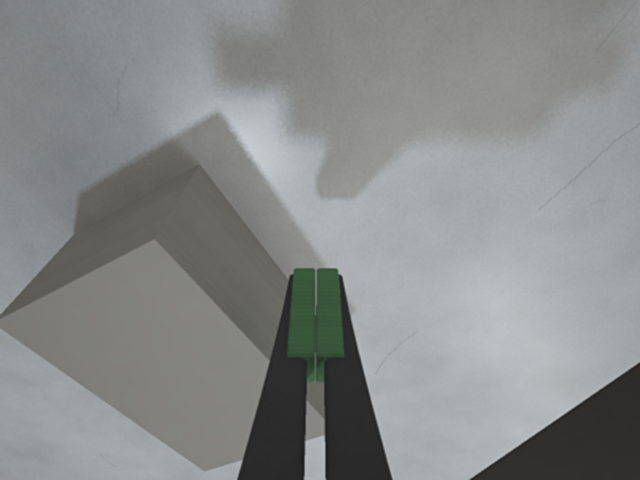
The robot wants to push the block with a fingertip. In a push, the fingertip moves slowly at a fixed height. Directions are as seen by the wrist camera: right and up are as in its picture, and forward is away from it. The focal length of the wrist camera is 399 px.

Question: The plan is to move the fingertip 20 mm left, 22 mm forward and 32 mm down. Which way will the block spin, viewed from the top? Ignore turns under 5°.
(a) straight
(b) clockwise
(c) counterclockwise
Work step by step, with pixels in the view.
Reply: The push goes from (316, 280) to (258, 366).
In the view, it goes mostly down.
The center of mass is at (202, 331). Projected to the push's height, it's at (194, 357).
The push's line passes right of the center of mass.
Pushing down, right of the center of mass, turns it clockwise.
Answer: b

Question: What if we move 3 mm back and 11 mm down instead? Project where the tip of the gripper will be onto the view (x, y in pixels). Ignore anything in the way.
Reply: (315, 320)

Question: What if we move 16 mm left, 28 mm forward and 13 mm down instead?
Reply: (273, 308)
